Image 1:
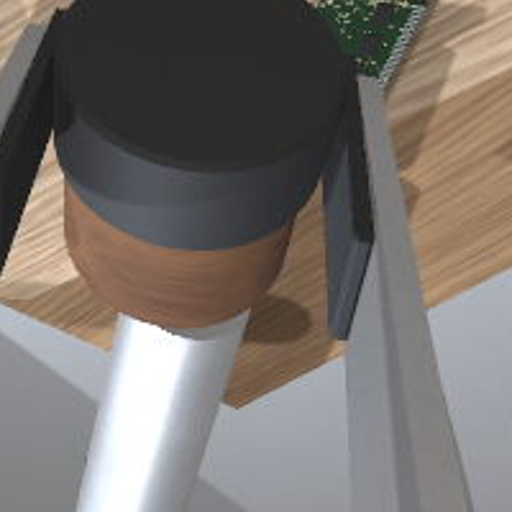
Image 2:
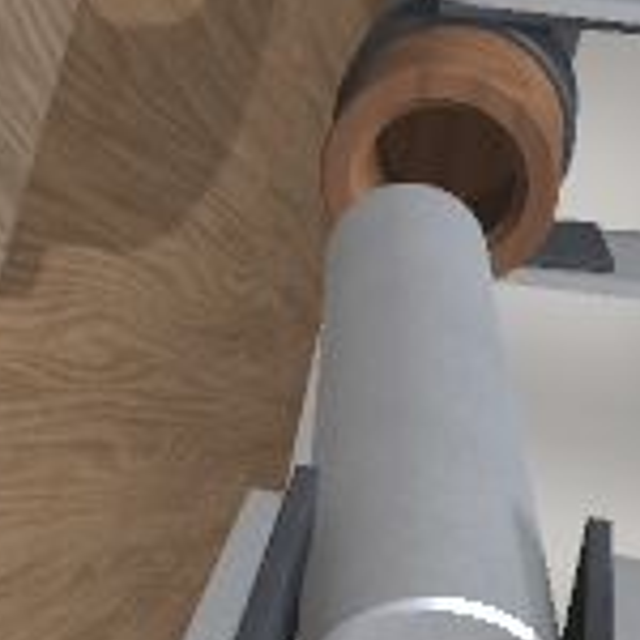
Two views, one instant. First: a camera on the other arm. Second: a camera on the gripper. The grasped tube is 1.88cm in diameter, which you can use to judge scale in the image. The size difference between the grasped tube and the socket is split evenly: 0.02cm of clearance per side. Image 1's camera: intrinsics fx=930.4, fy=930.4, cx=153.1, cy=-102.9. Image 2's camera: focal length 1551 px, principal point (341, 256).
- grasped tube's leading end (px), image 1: (190, 281)
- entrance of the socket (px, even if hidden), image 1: (175, 222)
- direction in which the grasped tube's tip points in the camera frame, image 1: [0.16, -0.86, -0.49]
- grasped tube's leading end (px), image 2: (406, 258)
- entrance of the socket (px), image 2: (438, 183)
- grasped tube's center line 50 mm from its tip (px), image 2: (418, 468)
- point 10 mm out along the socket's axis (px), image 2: (429, 214)
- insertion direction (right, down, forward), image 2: [0.16, -0.41, 0.90]
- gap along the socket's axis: 16.2 mm
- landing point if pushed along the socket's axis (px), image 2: (422, 206)
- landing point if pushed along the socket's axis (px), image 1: (202, 216)

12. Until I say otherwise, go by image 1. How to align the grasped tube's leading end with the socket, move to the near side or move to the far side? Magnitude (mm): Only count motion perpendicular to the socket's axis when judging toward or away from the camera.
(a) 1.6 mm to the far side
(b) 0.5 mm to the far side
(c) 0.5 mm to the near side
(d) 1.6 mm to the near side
d

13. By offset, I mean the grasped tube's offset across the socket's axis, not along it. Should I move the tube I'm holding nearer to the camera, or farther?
I should move it nearer.

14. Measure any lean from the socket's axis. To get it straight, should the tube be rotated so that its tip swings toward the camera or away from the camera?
Toward the camera

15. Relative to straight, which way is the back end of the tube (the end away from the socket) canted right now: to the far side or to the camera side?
Camera side

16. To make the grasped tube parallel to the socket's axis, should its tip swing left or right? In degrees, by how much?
left, 3.8°

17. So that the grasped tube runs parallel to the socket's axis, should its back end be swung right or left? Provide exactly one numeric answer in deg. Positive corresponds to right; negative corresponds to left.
+3.8

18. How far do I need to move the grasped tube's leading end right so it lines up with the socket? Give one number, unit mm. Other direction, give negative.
-3.4

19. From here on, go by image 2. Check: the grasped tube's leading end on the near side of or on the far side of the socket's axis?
far side

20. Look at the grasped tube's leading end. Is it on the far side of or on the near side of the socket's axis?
far side
